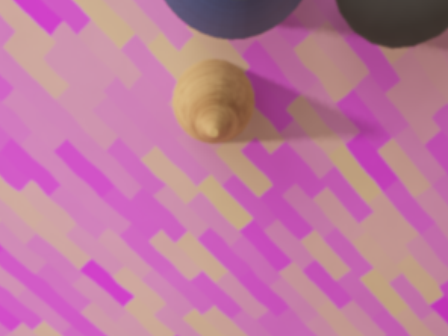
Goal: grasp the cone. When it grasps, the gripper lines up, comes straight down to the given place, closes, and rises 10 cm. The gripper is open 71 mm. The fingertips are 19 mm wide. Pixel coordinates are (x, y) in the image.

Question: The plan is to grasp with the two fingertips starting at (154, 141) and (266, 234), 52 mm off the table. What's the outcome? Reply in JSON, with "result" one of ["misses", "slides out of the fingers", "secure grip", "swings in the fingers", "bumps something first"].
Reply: {"result": "misses"}
